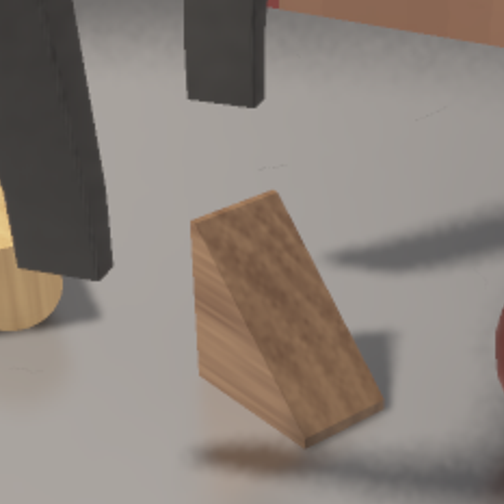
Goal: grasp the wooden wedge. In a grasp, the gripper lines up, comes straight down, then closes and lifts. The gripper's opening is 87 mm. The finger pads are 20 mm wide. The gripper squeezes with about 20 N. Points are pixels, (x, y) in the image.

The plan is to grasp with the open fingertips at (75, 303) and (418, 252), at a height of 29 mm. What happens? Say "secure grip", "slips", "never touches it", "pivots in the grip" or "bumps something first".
secure grip
